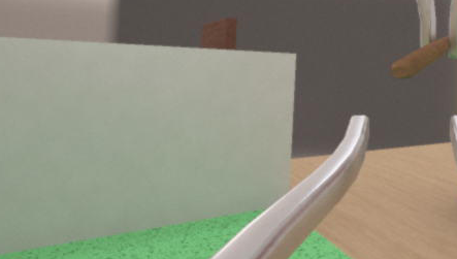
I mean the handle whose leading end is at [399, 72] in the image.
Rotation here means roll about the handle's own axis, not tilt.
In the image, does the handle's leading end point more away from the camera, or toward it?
Toward

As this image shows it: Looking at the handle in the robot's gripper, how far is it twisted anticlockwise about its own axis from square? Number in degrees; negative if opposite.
9
